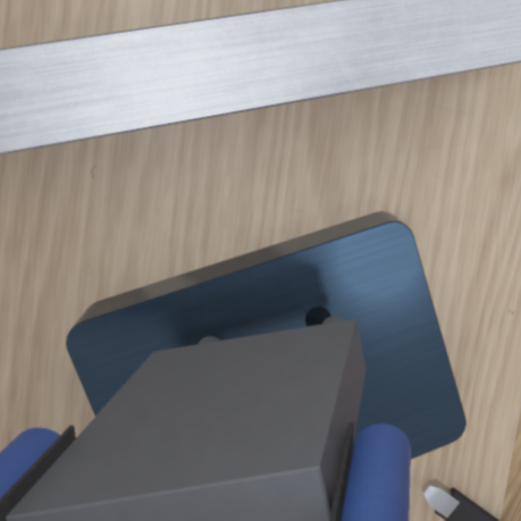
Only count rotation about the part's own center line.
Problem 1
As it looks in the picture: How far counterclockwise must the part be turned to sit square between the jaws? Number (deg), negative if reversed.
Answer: -9
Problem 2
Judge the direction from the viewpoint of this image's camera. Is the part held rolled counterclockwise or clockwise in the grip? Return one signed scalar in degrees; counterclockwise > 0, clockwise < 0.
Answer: 9
